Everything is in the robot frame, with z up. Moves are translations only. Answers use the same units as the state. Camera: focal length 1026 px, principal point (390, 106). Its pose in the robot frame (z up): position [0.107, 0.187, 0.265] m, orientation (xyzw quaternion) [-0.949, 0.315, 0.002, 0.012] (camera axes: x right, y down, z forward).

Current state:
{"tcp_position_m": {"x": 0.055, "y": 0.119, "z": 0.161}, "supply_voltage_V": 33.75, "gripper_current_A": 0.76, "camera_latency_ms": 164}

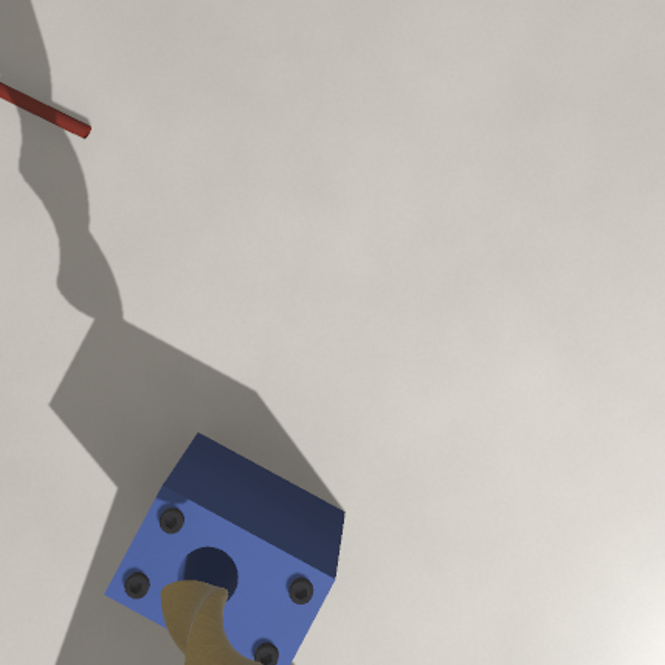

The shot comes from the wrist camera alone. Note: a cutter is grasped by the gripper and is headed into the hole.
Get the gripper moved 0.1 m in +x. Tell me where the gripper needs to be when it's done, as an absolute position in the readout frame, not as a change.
{"x": 0.155, "y": 0.119, "z": 0.161}
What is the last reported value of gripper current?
0.76 A
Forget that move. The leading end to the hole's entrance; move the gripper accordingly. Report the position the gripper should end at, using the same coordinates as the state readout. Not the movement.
{"x": 0.052, "y": 0.116, "z": 0.142}
